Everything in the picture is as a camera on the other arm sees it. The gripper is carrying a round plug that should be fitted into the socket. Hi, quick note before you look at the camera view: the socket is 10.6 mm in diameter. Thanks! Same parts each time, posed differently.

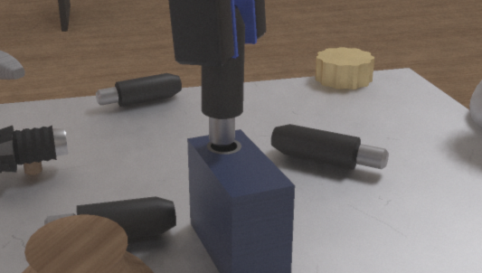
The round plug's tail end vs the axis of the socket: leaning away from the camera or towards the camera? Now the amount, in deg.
1 degree away

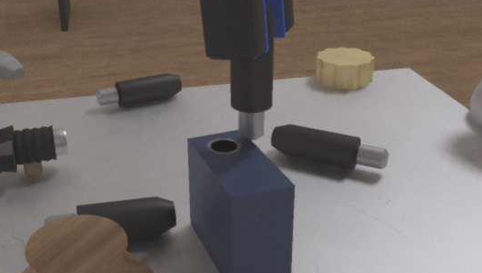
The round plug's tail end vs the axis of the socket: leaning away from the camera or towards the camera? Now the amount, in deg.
0 degrees

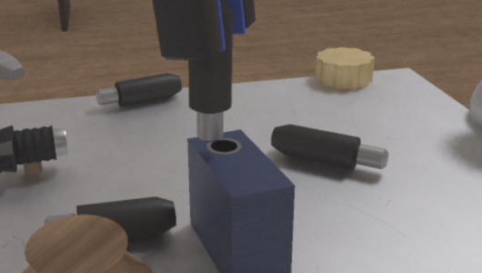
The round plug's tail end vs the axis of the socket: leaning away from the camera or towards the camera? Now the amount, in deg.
2 degrees away

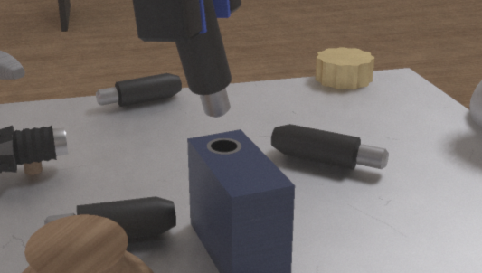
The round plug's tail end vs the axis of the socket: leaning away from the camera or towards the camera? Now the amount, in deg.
12 degrees towards

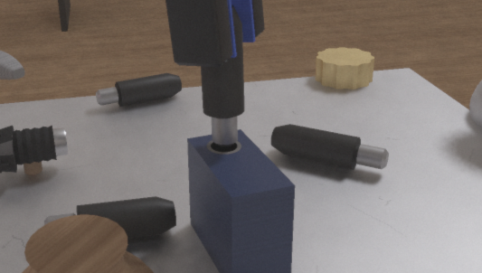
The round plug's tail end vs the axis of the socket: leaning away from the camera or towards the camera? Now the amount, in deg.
3 degrees away
